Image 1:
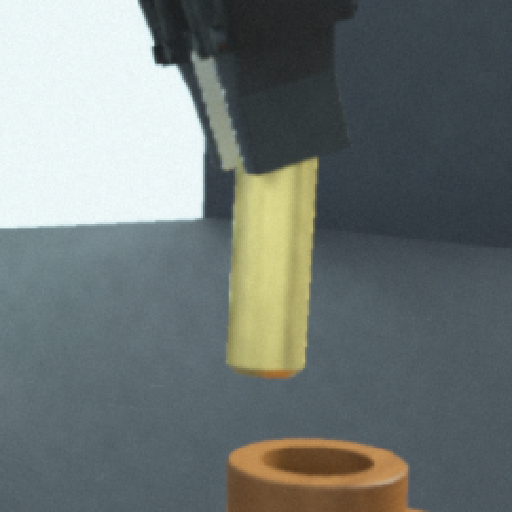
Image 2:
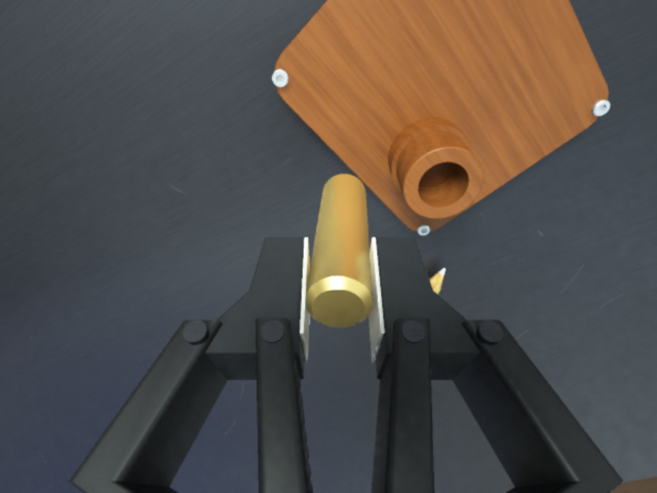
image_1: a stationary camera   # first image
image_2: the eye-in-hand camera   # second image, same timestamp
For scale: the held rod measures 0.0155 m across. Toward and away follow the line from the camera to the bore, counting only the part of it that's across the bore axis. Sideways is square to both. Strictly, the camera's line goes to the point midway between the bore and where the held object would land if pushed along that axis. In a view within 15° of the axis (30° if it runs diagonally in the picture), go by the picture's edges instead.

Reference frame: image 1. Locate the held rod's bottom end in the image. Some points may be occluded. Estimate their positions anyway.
(264, 374)
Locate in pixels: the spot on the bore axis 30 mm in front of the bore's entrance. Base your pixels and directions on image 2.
(468, 228)
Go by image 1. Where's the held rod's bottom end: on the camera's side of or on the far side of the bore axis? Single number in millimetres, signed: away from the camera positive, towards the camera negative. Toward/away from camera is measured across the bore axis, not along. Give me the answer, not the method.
+36.9
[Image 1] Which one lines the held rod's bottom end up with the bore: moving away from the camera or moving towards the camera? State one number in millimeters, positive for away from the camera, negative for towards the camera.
-36.9
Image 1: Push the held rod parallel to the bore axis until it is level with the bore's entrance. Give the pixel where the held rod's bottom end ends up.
(263, 409)
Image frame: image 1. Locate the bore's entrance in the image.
(317, 460)
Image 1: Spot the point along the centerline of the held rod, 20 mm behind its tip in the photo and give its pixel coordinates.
(270, 273)
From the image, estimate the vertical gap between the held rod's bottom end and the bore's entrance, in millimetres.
7.1 mm
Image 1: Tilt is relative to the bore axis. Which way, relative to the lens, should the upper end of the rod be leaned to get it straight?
Toward the lens
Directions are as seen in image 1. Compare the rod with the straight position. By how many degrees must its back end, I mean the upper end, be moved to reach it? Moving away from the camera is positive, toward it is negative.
-4°
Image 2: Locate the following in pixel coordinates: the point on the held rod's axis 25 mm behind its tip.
(342, 226)
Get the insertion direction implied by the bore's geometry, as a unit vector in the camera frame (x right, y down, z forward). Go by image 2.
[0.00, -0.59, 0.81]
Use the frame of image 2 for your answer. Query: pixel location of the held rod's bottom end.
(344, 192)
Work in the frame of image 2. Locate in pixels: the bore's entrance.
(443, 185)
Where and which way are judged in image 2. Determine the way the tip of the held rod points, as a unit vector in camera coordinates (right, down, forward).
[0.06, -0.55, 0.83]
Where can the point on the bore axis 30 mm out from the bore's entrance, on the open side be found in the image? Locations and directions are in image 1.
(322, 284)
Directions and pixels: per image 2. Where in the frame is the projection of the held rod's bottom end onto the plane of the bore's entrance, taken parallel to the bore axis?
(343, 183)
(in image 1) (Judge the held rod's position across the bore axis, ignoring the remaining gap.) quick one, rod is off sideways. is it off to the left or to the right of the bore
to the left
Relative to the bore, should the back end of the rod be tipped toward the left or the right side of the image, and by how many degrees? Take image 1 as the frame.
Toward the left side, 2 degrees
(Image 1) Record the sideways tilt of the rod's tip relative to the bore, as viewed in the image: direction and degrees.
Left, 2°
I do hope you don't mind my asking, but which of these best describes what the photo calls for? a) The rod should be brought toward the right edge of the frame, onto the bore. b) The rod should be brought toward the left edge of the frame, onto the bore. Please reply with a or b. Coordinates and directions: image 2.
a
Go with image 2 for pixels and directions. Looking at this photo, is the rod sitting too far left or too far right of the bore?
It's sitting too far left.
